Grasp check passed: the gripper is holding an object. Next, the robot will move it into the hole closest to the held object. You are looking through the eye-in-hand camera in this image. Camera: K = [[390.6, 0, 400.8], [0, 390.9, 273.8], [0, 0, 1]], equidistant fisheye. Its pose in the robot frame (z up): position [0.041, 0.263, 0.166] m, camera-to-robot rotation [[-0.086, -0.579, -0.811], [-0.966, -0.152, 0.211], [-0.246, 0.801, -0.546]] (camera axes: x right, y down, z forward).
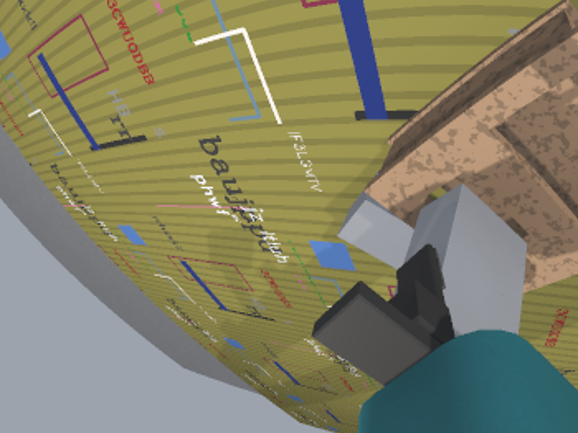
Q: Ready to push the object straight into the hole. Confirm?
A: Yes. It's lined up and straight, so push it straight in.
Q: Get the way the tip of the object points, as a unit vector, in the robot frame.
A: [0.00, -0.01, -1.00]
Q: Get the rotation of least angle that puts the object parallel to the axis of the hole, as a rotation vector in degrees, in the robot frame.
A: [0, 0, 0]
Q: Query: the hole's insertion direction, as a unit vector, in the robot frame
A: [0.00, 0.00, -1.00]
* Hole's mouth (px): [476, 217]
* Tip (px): [475, 226]
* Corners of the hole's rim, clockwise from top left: [419, 200], [463, 171], [530, 234], [485, 254]
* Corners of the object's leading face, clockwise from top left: [420, 208], [462, 182], [526, 243], [484, 261]
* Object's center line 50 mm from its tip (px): [455, 326]
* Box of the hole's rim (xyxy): [419, 171, 530, 254]
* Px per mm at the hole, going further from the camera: 1.6
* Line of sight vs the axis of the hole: 46°
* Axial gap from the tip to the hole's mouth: 5 mm
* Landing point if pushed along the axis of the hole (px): [476, 217]
